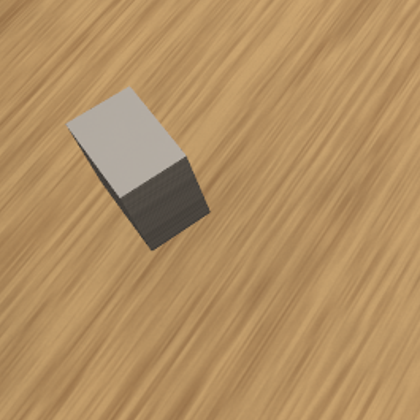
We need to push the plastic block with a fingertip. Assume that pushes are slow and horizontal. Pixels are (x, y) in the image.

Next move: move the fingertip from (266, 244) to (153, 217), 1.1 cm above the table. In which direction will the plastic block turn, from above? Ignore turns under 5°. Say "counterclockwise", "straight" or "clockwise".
clockwise
